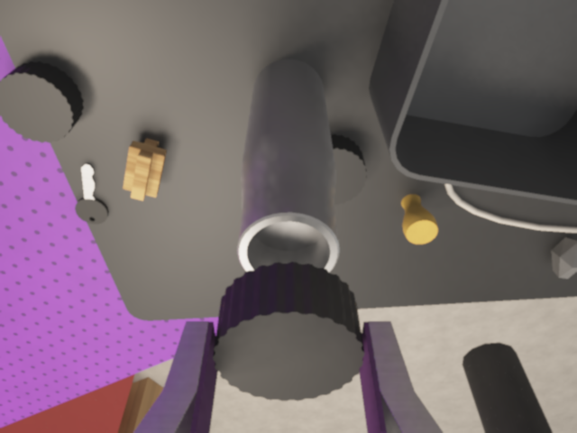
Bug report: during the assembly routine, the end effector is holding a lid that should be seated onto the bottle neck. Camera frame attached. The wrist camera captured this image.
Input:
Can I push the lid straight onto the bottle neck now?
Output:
Yes. It's lined up and straight, so push it straight on.
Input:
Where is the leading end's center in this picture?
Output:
[288, 310]
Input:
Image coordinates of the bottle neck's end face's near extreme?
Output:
[288, 215]
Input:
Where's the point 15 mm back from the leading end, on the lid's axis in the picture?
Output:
[288, 353]
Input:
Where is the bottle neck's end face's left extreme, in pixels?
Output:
[239, 254]
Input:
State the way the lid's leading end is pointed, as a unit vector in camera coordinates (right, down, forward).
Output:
[-0.01, -0.62, 0.78]
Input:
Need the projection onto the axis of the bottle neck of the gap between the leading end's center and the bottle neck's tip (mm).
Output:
26 mm
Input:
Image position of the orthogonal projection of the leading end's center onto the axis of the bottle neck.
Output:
[288, 311]
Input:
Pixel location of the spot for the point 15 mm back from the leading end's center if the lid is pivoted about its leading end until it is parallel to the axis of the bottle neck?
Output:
[288, 352]
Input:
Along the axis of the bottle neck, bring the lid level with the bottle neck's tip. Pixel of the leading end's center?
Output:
[288, 253]
